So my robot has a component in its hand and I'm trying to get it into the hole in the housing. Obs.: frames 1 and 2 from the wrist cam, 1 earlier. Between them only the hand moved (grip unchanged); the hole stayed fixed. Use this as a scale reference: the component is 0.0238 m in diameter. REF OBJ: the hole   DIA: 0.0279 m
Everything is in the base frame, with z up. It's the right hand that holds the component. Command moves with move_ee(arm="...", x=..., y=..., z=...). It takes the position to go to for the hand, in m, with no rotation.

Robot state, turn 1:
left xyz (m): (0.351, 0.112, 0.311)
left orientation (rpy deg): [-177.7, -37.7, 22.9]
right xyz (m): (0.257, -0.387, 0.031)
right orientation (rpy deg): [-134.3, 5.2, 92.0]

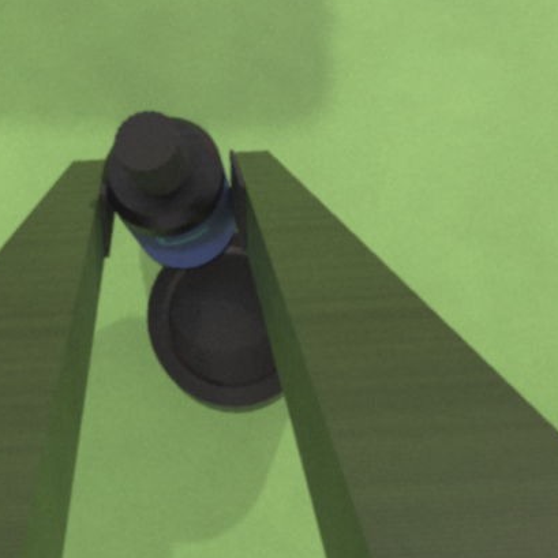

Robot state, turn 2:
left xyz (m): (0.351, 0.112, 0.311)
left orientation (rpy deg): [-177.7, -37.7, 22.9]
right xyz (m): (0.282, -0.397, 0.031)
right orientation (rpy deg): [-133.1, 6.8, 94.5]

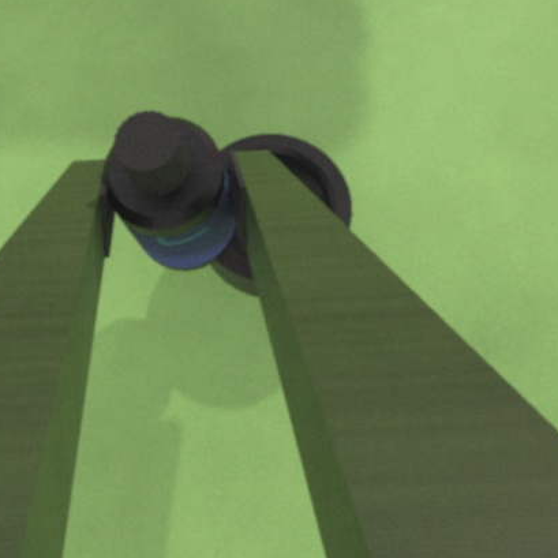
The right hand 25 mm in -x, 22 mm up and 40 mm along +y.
move_ee(arm="right", x=0.257, y=-0.357, z=0.053)
